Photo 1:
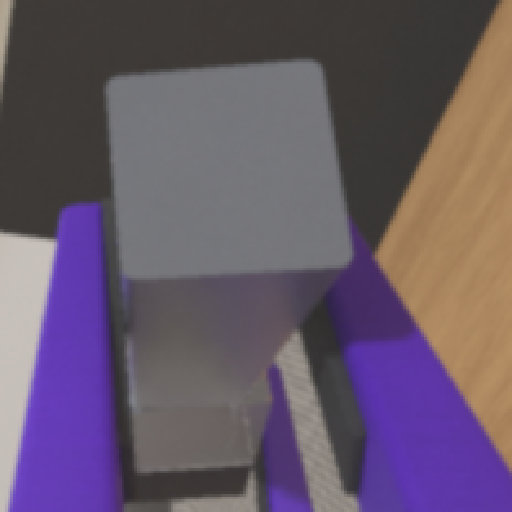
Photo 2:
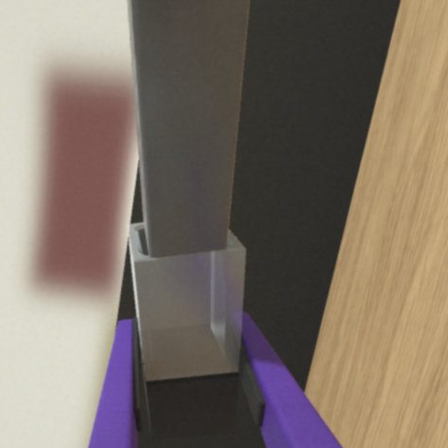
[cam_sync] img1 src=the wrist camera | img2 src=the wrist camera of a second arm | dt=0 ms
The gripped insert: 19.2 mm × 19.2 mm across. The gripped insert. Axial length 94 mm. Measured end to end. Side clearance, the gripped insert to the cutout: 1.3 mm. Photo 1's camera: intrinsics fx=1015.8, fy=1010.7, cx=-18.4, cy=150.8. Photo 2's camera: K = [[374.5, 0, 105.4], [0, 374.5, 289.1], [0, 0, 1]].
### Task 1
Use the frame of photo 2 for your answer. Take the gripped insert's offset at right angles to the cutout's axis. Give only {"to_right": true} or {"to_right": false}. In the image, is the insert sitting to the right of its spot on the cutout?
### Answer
{"to_right": true}

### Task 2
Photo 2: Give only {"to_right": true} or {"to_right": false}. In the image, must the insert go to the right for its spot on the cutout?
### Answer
{"to_right": false}

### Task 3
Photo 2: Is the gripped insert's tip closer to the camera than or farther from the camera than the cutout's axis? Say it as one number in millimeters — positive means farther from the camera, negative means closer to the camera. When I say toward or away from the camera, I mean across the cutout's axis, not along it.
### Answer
-4.0

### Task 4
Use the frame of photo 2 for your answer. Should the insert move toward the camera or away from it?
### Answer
away

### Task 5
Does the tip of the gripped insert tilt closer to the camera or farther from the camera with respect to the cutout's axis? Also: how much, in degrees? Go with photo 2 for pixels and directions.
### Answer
farther, 11°

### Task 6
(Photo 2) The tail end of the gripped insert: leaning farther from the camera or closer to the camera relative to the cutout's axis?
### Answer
closer
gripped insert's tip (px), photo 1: (182,349)
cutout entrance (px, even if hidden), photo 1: (178,332)
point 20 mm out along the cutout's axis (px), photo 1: (180,285)
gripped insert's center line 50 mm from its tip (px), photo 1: (197,283)
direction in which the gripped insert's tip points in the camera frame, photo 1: [0.14, 0.35, 0.92]
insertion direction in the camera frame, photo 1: [0.15, 0.53, 0.84]
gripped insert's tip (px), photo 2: (182,232)
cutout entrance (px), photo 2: (179,234)
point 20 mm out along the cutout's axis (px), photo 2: (176,159)
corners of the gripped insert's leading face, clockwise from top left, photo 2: (143,218), (211,210), (228,249), (149,257)
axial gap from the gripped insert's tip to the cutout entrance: 2.0 mm
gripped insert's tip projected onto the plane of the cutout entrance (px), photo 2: (182,239)
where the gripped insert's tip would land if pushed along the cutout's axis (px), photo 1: (182,354)

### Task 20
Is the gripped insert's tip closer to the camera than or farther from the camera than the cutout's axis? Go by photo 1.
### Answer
closer

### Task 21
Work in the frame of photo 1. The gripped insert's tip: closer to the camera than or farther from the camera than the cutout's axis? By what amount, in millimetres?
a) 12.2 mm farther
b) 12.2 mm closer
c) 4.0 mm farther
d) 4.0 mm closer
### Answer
d
